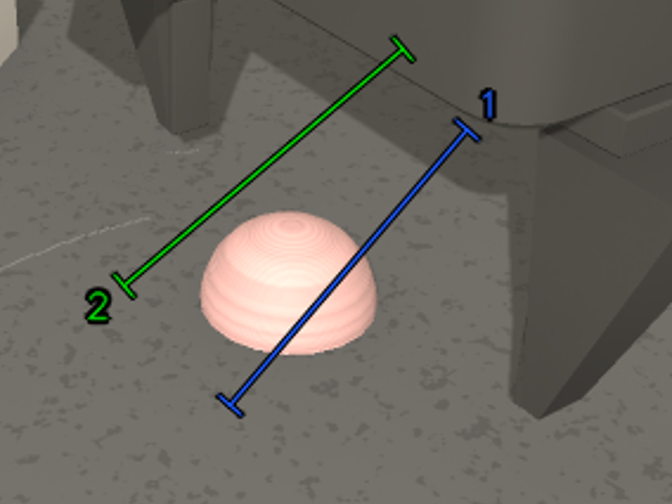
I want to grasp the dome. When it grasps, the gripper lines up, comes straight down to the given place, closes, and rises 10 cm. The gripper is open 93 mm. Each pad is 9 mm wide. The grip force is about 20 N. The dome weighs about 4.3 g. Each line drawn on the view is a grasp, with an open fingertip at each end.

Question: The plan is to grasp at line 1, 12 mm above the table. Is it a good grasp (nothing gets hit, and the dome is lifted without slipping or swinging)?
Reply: No.
